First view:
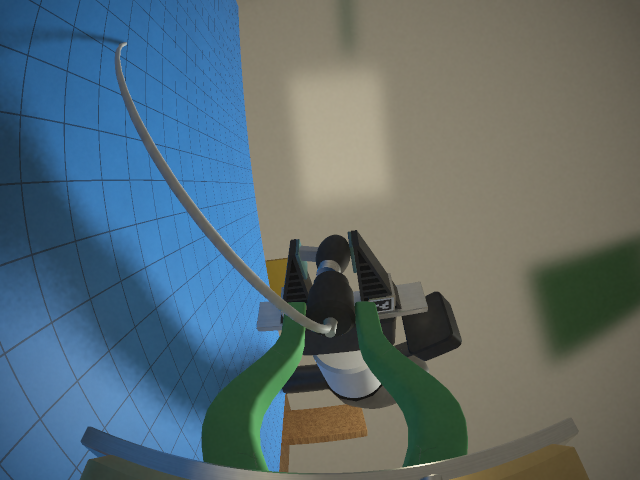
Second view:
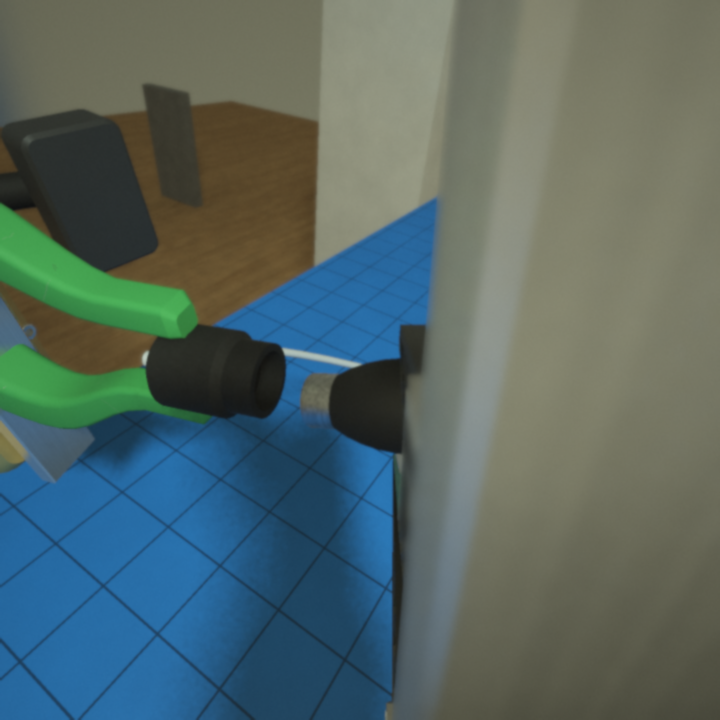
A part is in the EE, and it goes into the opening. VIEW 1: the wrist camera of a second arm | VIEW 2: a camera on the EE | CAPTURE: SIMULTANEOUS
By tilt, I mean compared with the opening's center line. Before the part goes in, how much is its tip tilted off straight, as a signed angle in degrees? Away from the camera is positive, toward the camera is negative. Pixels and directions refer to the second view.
+4.8°

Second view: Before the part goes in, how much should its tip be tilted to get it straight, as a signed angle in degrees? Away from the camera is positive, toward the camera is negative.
-4.8°

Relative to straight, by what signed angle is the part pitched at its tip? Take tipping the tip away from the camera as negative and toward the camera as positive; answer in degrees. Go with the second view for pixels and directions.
-4.8°

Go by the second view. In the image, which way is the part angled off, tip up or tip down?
Tip down

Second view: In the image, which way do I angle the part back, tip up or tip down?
Tip up

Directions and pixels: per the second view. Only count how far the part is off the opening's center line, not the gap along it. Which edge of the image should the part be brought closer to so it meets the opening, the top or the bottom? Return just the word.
top
